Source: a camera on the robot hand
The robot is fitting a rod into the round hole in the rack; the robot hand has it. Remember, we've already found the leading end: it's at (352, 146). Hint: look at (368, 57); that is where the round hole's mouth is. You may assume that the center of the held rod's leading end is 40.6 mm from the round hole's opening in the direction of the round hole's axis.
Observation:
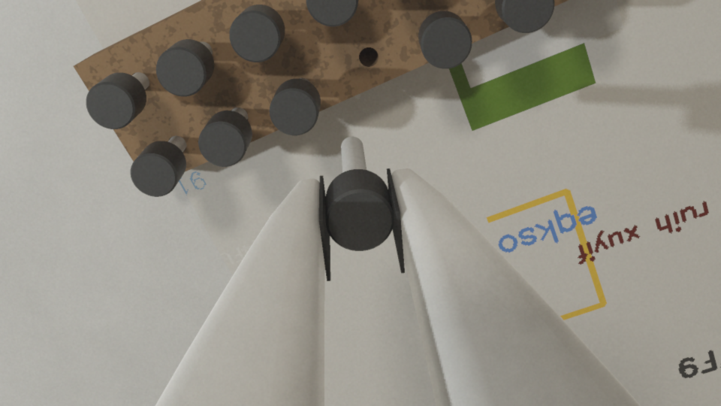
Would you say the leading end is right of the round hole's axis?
no
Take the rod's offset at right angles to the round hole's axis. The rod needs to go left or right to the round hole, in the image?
Right
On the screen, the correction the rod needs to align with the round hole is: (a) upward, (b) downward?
(a) upward
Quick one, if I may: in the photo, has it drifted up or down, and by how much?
Down, 12.1 mm
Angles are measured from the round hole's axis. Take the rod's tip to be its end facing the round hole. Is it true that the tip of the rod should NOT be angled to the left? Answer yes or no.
yes
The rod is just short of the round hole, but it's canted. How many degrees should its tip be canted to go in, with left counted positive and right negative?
-3°
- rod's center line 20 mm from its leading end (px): (355, 178)
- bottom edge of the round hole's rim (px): (368, 66)
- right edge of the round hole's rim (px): (378, 57)
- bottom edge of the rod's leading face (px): (352, 157)
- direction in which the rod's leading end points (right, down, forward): [-0.05, -0.41, 0.91]
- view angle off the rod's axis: 20°
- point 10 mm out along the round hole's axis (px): (368, 65)
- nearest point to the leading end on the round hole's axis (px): (368, 96)
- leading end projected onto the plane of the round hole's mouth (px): (355, 99)
